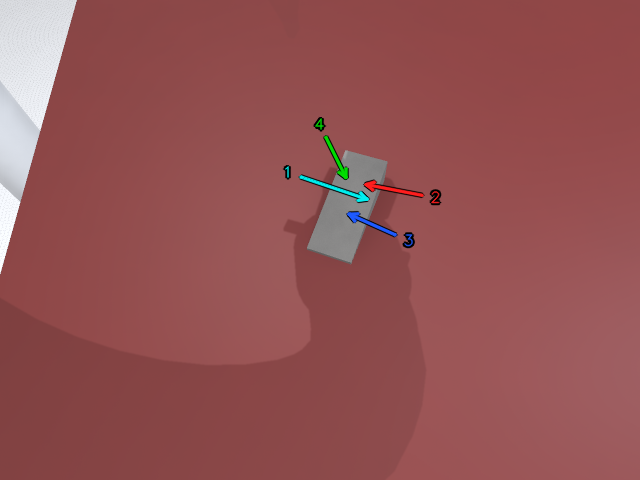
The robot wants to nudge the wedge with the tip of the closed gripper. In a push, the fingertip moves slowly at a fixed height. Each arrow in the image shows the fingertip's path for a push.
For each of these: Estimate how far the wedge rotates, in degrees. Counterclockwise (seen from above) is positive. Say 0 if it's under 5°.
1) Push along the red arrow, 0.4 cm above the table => 17
